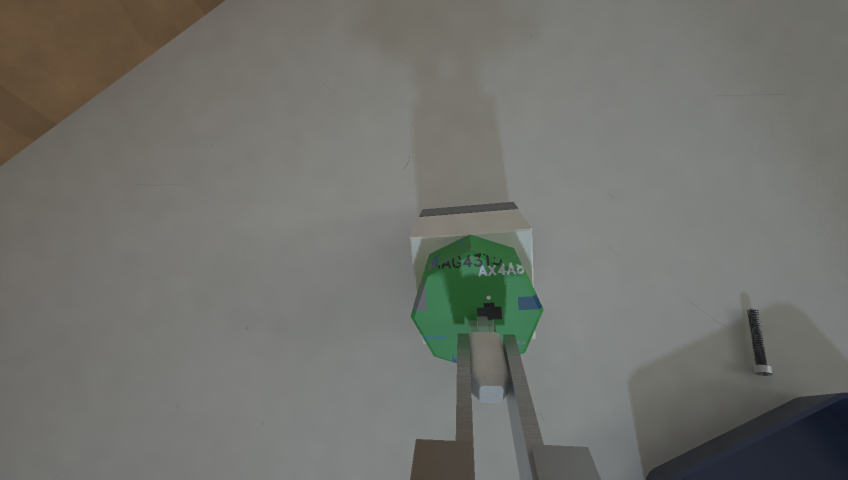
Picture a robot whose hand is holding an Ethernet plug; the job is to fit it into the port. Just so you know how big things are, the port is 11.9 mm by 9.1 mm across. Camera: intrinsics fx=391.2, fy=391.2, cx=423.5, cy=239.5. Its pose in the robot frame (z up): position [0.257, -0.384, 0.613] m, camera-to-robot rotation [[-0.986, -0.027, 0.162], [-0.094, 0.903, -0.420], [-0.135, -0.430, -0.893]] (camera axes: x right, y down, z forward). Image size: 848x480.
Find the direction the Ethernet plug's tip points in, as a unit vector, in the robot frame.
[0.09, -0.68, -0.73]
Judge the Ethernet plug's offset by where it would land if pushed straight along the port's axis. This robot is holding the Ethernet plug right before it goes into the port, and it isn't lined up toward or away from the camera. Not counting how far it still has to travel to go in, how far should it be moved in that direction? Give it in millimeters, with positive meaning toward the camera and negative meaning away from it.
+4.7 mm
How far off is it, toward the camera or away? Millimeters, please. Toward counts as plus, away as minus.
-4.7 mm
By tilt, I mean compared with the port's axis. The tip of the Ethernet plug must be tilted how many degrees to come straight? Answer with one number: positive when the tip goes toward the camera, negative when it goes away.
-2°
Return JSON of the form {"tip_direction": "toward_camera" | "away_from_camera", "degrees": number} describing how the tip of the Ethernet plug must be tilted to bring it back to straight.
{"tip_direction": "away_from_camera", "degrees": 2}
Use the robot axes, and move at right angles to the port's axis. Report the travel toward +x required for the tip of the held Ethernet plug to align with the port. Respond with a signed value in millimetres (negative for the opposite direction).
-3.8
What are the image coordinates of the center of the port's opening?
[489, 313]
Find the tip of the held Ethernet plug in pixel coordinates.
[481, 326]
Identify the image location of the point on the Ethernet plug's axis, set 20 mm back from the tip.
[485, 349]
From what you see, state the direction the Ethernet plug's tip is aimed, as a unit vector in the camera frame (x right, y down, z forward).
[0.07, -0.30, 0.95]
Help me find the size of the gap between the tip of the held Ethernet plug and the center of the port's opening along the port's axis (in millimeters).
3.3
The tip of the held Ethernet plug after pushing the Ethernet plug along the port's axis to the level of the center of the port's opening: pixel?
[481, 323]
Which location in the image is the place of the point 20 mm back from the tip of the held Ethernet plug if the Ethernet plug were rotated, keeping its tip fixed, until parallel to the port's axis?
[484, 348]
